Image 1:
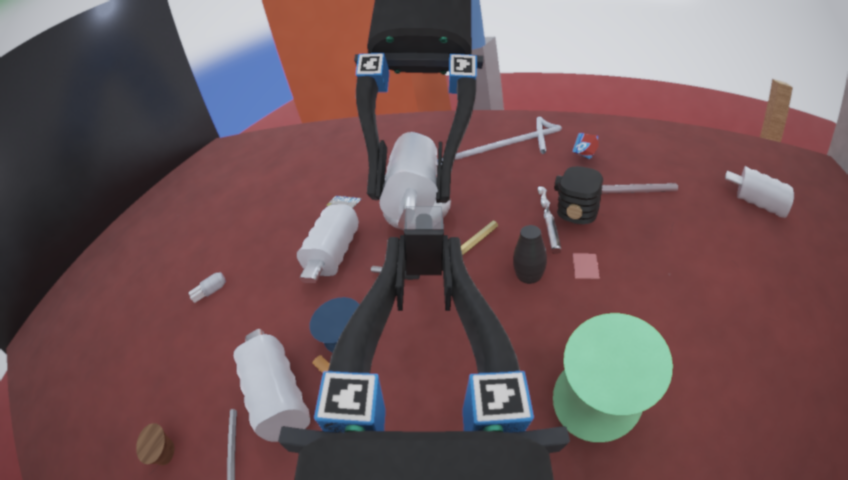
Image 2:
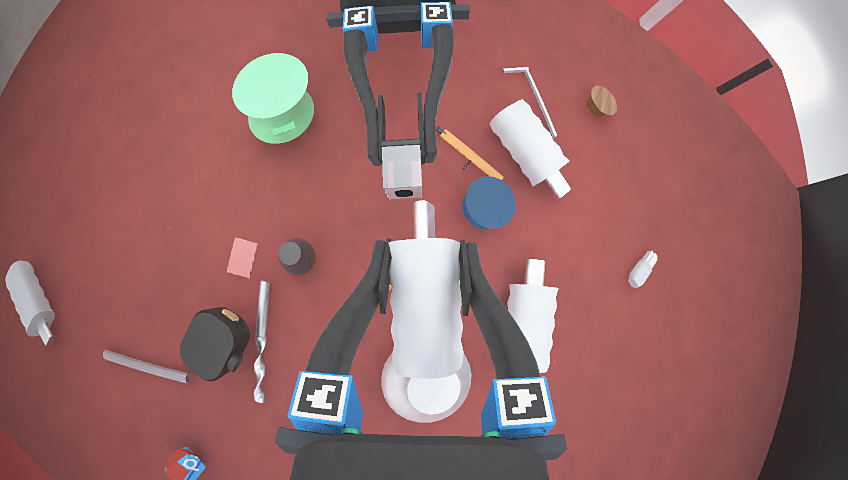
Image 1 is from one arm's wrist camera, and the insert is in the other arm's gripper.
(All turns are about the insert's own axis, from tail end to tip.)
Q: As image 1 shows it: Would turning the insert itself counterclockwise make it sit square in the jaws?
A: yes
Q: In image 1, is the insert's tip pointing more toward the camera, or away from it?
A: toward
